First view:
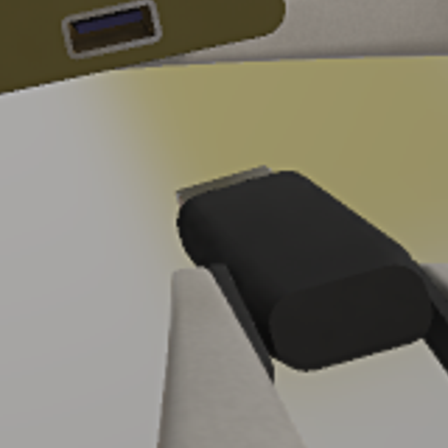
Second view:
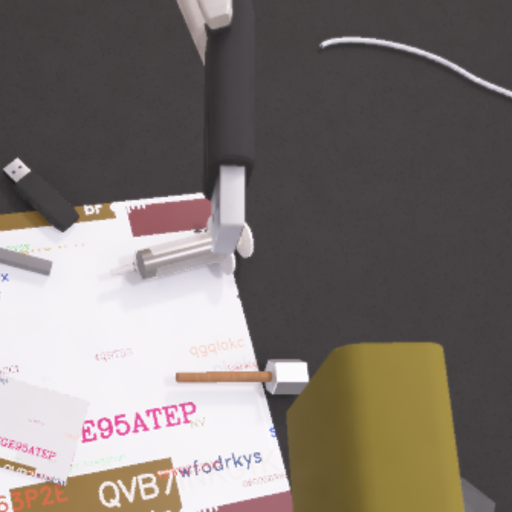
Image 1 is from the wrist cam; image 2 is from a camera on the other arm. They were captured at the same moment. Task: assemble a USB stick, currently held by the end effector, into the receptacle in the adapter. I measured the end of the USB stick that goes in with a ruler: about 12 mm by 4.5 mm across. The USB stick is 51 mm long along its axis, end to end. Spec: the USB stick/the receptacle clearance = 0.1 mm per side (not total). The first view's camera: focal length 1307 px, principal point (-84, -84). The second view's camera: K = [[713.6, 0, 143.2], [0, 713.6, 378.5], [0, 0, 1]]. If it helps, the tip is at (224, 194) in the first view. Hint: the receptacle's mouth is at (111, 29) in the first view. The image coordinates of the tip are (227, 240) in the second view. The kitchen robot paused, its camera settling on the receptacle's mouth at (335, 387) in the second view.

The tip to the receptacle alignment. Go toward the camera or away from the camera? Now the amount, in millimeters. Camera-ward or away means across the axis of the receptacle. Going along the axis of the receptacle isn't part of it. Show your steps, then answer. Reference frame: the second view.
Tip at (227, 240), receptacle at (335, 387)
Gap along the axis ≈ 26.7 mm
Pushed straight in, it lands at (233, 378)
Its miss has a component of 14.8 px toward the camera
Scale that way ≈ 1.45 px/mm
Offset = 14.8 / 1.45 = 10.2 mm
Final answer: away, 10.2 mm

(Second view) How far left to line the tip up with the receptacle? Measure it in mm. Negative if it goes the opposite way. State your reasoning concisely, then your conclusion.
Tip at (227, 240), receptacle at (335, 387)
Gap along the axis ≈ 26.7 mm
Pushed straight in, it lands at (233, 378)
Its miss has a component of 101.2 px left
Scale that way ≈ 5.7 px/mm
Offset = 101.2 / 5.7 = 17.8 mm
Final answer: -17.8

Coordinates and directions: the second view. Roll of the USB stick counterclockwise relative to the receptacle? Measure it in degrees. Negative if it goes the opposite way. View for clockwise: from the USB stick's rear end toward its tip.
3

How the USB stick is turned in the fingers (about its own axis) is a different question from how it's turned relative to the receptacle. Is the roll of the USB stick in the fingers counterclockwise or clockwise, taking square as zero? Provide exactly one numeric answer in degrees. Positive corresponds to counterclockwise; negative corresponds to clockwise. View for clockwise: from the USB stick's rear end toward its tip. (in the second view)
15

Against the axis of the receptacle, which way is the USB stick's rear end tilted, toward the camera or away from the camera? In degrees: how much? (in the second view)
0 deg

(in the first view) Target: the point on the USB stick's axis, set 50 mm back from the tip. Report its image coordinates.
(348, 315)

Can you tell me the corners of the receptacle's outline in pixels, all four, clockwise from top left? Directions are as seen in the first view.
(66, 22), (149, 4), (156, 35), (74, 54)

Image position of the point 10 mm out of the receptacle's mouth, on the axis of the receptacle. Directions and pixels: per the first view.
(121, 38)

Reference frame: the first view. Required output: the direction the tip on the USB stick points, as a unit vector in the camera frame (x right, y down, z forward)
[0.02, 0.00, 1.00]

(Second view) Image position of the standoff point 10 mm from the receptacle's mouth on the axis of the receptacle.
(331, 335)

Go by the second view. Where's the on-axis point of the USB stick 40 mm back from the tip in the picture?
(228, 56)

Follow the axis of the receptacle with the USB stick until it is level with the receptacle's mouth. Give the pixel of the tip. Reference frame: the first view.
(185, 146)
